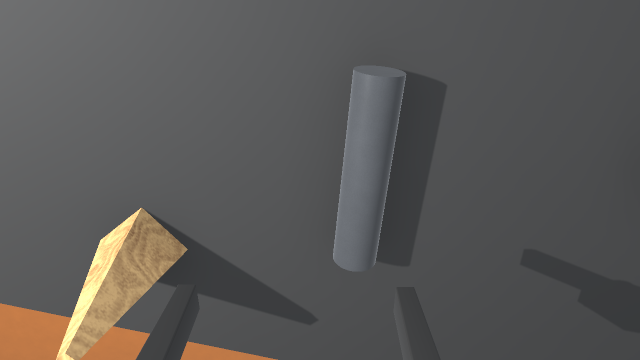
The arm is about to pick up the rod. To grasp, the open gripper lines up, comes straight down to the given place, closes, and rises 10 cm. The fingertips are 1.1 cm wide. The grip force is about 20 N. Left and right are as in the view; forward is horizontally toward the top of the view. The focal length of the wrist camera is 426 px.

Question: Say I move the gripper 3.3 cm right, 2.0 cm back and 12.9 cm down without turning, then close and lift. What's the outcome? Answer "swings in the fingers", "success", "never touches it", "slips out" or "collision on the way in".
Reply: success
